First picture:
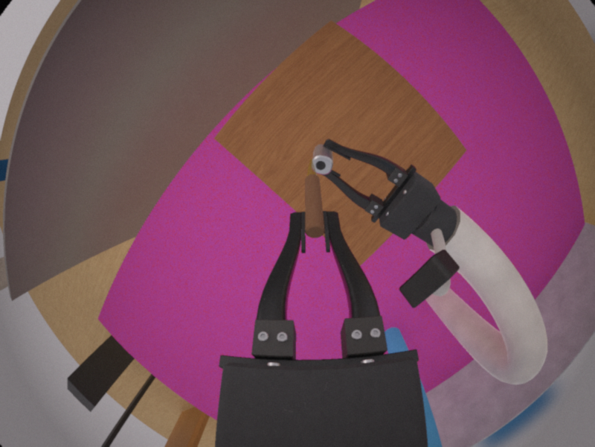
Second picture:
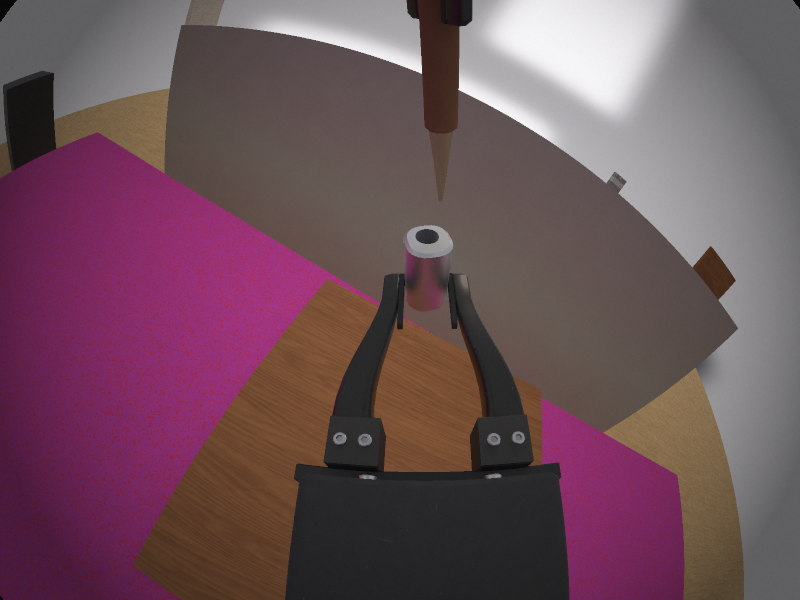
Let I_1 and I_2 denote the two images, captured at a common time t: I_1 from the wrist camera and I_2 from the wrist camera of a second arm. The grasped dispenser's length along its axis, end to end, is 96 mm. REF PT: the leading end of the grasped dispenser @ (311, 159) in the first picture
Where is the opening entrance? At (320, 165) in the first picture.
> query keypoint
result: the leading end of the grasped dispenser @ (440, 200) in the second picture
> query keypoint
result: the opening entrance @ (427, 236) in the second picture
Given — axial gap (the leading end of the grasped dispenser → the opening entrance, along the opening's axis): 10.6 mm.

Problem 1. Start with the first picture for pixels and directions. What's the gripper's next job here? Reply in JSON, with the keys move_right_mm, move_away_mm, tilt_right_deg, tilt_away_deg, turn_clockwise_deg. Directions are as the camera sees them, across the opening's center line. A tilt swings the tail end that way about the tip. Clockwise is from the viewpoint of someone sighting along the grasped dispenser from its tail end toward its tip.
{"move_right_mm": 9.9, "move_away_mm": 9.7, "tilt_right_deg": -6, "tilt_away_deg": -5, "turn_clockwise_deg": 0}

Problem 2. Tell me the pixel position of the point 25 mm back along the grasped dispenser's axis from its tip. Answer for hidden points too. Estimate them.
(311, 172)

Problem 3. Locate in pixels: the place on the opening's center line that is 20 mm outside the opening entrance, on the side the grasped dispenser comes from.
(320, 174)

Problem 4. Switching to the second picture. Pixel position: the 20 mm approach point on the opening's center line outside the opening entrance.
(428, 197)

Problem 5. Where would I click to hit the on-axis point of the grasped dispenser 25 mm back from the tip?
(441, 152)

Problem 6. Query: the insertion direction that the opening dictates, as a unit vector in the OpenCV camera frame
[0.02, 0.60, 0.80]

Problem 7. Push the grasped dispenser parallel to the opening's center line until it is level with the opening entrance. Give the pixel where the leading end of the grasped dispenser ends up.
(439, 219)

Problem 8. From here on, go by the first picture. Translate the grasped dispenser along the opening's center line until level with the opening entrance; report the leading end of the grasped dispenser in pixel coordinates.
(311, 155)
